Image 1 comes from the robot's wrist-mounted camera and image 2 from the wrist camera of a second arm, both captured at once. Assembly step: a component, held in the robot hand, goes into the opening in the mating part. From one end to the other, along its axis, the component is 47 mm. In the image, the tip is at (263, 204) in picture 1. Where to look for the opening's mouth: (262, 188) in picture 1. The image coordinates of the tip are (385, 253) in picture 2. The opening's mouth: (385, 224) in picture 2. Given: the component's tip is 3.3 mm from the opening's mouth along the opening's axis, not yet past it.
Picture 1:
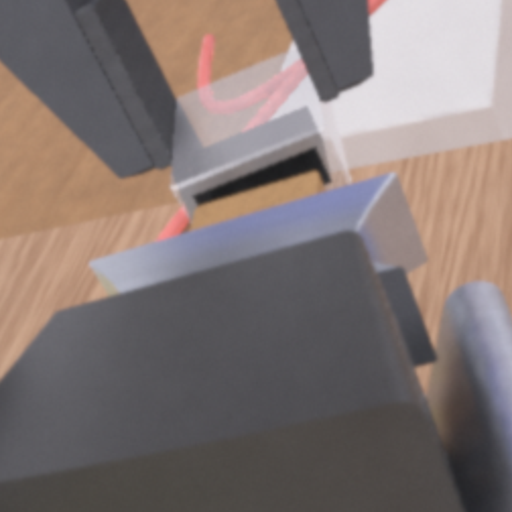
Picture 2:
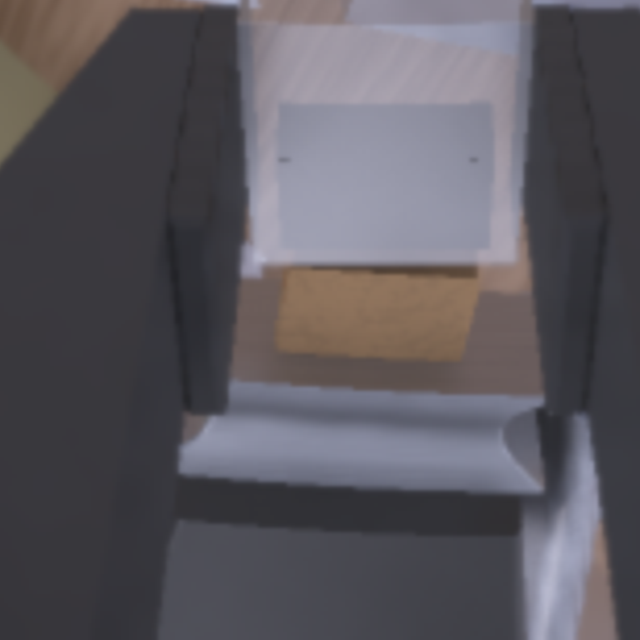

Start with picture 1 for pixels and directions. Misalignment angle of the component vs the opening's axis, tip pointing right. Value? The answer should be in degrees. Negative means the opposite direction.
7

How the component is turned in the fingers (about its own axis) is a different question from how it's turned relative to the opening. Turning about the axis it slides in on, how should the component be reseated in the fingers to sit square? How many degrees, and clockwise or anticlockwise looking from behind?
24 degrees clockwise

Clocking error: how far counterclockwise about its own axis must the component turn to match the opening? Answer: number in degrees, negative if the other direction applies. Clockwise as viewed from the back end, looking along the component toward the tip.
1

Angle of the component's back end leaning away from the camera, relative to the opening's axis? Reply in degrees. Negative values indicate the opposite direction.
2
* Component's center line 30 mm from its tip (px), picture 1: (234, 404)
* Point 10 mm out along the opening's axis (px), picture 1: (266, 238)
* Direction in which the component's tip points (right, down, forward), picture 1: [0.12, -0.60, 0.79]
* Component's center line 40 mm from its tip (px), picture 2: (328, 525)
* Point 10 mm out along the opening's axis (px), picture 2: (384, 307)
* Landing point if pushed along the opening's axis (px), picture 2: (385, 225)
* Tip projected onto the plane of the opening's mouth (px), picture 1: (262, 188)
